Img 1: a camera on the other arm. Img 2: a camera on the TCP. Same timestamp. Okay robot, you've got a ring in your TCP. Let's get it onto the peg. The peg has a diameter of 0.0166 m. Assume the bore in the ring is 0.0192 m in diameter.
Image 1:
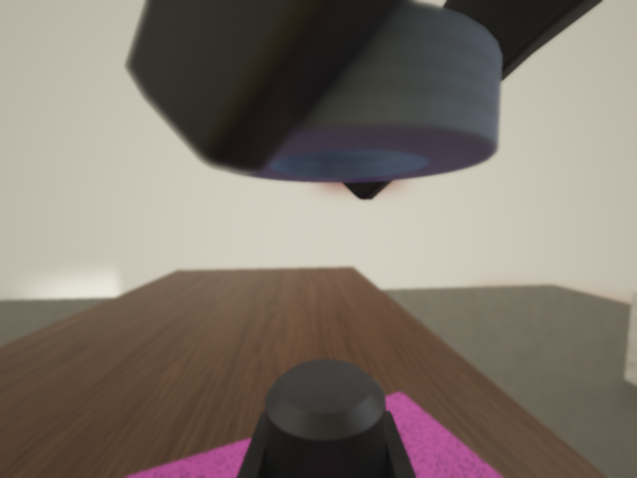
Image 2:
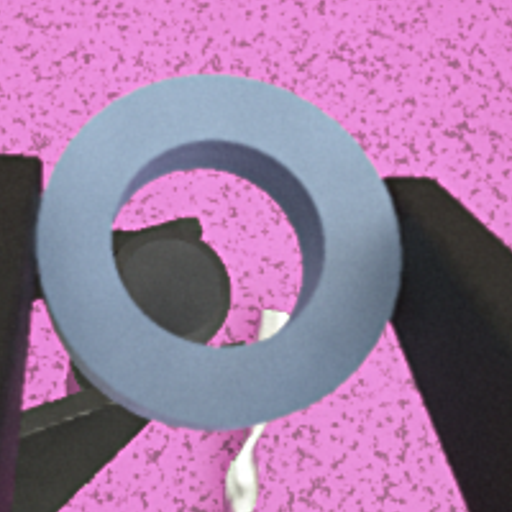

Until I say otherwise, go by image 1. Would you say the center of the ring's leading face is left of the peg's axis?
No
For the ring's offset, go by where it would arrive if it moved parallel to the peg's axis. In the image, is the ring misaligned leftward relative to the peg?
No
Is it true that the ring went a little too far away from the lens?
No
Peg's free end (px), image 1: (325, 381)
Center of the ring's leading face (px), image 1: (347, 167)
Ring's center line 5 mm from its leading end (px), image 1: (347, 126)
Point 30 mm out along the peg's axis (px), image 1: (322, 161)
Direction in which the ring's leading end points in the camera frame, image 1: [0.01, 1.00, 0.09]
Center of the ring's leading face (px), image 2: (203, 261)
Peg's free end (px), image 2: (170, 287)
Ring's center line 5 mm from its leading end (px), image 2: (212, 249)
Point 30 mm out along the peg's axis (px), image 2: (205, 224)
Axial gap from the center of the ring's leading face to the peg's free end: 28.9 mm
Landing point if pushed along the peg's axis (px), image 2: (169, 313)
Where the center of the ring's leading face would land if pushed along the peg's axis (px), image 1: (349, 386)
